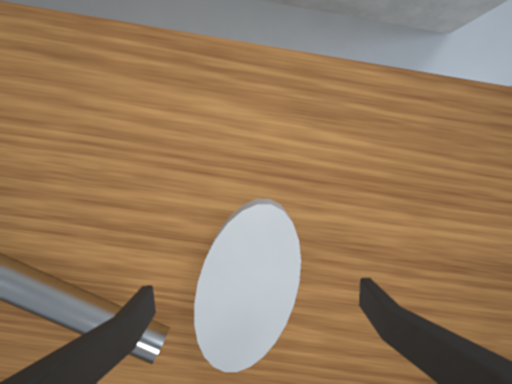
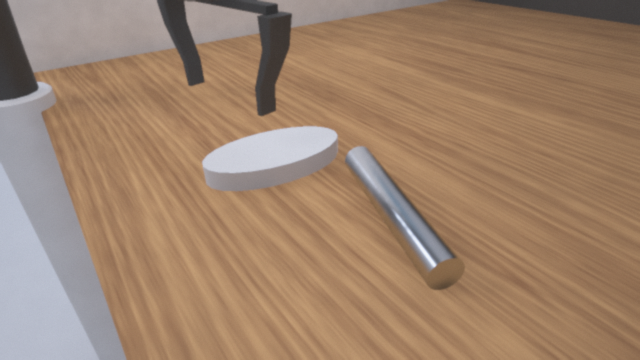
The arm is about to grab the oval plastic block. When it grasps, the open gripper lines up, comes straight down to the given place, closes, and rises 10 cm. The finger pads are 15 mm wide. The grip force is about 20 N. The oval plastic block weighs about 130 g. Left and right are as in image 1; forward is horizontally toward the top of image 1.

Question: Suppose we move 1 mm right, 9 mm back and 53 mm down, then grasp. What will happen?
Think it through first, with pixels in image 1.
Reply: Open fingertips: (187, 264) and (326, 259)
Their height above the table: 24 mm
Way in: clear.
Between the pads: nothing. They close 5 mm short of it.
Answer: The fingers miss it, and close on air.
